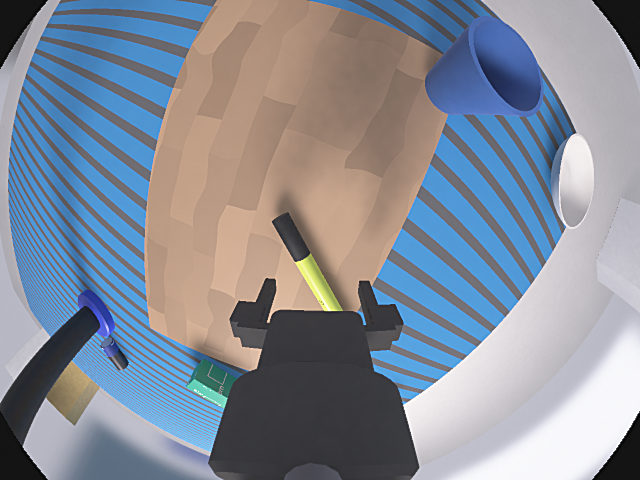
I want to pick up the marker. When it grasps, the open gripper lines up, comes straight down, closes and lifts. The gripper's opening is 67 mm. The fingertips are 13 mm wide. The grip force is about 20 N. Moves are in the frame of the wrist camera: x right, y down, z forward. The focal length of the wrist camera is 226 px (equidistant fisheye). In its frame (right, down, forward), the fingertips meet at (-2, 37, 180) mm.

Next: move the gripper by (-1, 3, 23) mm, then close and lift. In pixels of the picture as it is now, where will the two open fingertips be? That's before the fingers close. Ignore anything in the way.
(280, 283) and (353, 285)

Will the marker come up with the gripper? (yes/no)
no

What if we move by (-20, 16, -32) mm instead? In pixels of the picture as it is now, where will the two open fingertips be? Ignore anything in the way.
(241, 313) and (335, 318)

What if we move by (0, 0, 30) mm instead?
(282, 278) and (352, 280)

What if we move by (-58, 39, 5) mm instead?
(218, 321) and (288, 328)

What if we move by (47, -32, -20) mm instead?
(335, 246) and (422, 247)

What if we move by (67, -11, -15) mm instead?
(362, 274) and (440, 273)

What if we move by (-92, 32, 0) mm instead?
(185, 312) and (249, 321)
